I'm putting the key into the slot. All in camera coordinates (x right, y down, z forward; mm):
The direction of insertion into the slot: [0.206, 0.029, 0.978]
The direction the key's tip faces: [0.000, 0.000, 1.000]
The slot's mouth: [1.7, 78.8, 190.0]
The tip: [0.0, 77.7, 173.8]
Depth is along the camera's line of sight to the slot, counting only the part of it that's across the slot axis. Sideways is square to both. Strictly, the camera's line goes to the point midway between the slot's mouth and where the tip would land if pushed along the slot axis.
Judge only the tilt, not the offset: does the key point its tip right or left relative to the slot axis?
Left
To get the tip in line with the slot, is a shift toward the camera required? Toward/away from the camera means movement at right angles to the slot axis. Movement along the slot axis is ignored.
No
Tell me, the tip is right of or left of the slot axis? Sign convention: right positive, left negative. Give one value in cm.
+0.12
